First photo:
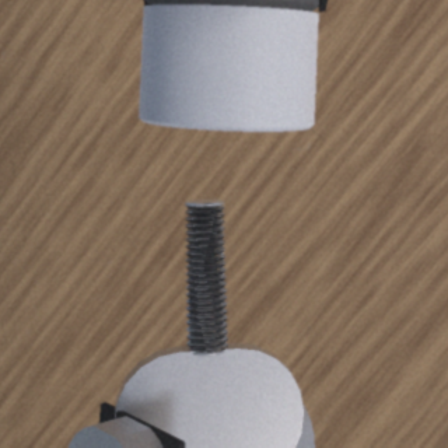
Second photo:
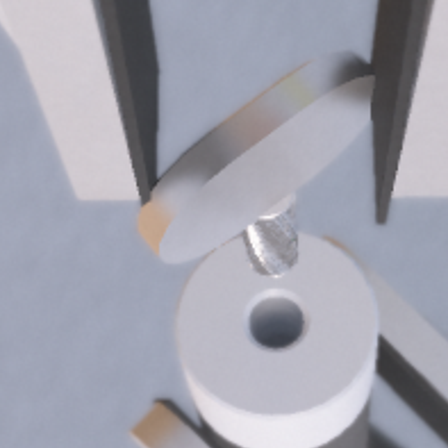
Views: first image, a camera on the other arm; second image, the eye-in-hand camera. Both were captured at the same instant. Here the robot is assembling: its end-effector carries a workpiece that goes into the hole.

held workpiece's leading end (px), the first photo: (204,201)
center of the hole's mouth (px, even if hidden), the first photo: (226,123)
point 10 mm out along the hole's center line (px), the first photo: (223,209)
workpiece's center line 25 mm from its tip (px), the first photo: (208,418)
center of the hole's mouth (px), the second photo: (276,320)
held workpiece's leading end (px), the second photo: (272,253)
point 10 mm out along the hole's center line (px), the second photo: (272,283)
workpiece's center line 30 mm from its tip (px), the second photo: (258,130)
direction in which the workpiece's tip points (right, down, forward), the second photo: [0.02, 0.28, 0.96]
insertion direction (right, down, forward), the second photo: [0.02, 0.37, 0.93]
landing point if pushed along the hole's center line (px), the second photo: (275,290)
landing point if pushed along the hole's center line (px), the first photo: (207,121)
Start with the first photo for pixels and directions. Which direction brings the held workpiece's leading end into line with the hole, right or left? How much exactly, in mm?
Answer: right, 2.2 mm
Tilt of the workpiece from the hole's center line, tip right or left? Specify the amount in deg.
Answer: left, 4 degrees
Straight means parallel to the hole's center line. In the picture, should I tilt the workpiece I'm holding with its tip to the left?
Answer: No
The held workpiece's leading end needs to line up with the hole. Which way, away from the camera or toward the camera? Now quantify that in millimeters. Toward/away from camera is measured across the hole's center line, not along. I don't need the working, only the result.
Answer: toward, 2.2 mm
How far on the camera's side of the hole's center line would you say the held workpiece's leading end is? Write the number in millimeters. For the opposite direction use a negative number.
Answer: -2.2
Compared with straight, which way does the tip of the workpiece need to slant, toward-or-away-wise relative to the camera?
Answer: Toward the camera
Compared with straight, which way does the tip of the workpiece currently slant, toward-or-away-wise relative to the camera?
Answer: Away from the camera
